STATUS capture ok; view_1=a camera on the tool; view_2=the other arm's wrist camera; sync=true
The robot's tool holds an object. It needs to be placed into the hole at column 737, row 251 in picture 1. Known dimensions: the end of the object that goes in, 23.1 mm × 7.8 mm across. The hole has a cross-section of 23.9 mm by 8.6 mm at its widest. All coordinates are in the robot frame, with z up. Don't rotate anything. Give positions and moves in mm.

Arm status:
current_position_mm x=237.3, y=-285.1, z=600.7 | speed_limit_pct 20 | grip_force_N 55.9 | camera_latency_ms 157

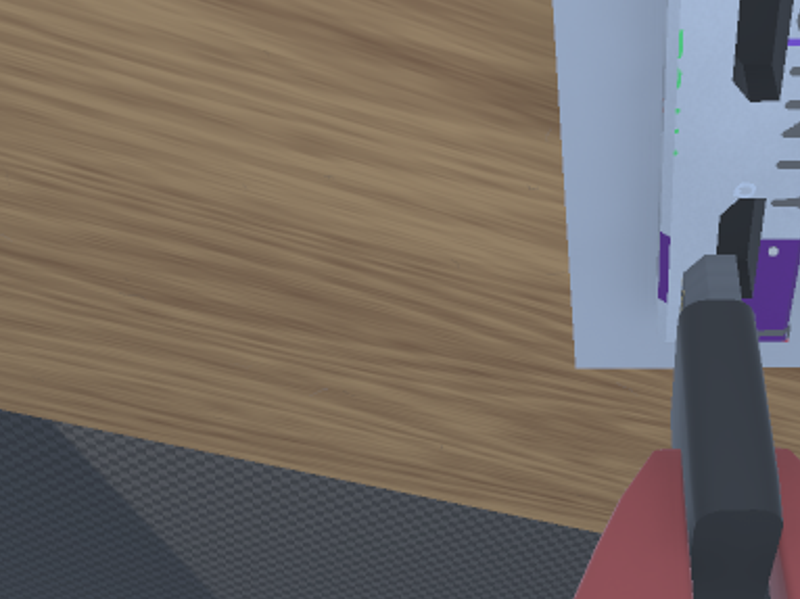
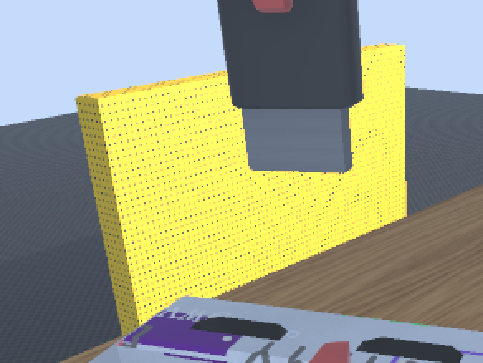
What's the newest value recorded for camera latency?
157 ms
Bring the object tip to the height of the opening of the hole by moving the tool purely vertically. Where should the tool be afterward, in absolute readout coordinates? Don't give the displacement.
x=237.3, y=-285.1, z=564.2
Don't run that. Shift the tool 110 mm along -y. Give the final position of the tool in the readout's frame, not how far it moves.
x=237.3, y=-395.1, z=600.7
